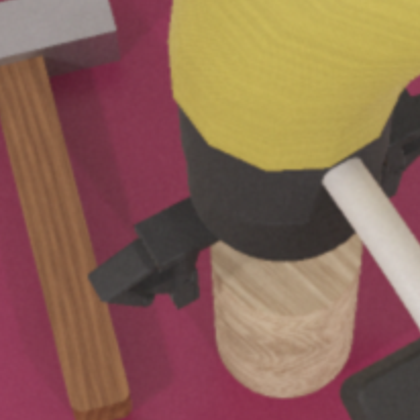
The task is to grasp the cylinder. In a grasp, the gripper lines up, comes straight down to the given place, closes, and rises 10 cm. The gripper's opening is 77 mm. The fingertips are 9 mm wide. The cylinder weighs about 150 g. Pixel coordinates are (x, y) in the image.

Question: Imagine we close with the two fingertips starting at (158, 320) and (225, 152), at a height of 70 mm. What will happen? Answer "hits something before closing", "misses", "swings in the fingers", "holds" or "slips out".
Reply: misses
